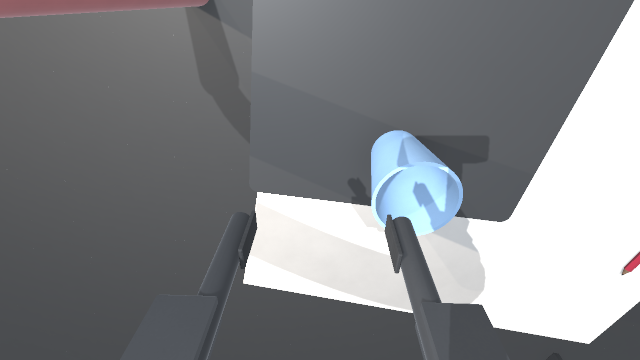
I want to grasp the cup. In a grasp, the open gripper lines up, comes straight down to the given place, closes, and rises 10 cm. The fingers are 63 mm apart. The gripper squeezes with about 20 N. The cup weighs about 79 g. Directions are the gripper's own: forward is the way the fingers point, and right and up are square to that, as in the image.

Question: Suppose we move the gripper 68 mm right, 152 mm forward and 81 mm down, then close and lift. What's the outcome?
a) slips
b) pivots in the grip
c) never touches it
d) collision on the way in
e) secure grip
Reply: e

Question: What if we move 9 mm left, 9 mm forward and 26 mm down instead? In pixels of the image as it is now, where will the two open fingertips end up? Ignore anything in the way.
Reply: (247, 245) and (361, 248)

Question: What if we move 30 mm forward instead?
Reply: (267, 186) and (377, 189)

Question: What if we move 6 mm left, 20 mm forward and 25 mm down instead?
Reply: (256, 232) and (364, 235)

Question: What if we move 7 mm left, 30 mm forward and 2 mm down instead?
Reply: (254, 188) and (364, 191)
